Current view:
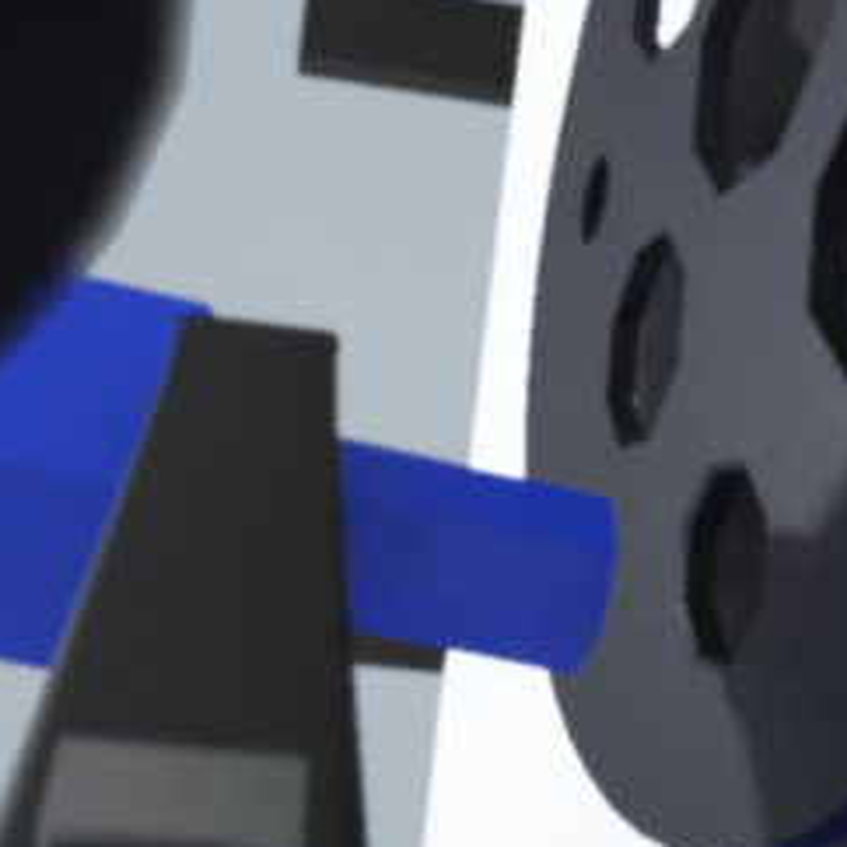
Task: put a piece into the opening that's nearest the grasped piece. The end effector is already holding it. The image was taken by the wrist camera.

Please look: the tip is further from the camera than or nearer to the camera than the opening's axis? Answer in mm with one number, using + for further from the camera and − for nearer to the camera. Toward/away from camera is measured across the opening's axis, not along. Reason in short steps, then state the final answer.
Tip at (582, 583), opening at (716, 564)
Gap along the axis ≈ 21.5 mm
Pushed straight in, it lands at (728, 600)
Its miss has a component of 14.4 px nearer to the camera
Scale that way ≈ 2.91 px/mm
Offset = 14.4 / 2.91 = 4.9 mm
So: -4.9
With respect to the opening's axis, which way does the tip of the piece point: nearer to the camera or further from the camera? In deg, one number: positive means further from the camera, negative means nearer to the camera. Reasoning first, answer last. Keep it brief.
If it were straight, the piece would be seen about 73° from end-on
It's seen about 73° from end-on
Its tail end leans 73 - 73 = 0°
So: 0
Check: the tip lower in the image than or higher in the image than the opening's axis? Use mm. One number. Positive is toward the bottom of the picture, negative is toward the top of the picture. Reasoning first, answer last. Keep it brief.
Tip at (582, 583), opening at (716, 564)
Gap along the axis ≈ 21.5 mm
Pushed straight in, it lands at (728, 600)
Its miss has a component of 34.6 px toward the bottom of the picture
Scale that way ≈ 6.93 px/mm
Offset = 34.6 / 6.93 = 5.0 mm
So: +5.0
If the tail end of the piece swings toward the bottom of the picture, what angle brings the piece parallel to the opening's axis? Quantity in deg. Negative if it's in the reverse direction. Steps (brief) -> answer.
Tip at (582, 583)
50 mm back along its center line: (232, 507)
If it were straight, that would be at (225, 543)
The difference has a component of 36.5 px toward the top of the picture
At about 7.37 px/mm, that's 36.5 / 7.37 = 5.0 mm
Its tail end leans asin(5.0 / 50) = 6° that way, so its tip points toward the bottom of the picture
So: +6
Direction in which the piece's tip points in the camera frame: [0.97, 0.22, 0.09]
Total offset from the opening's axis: 7.0 mm
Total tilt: 6°
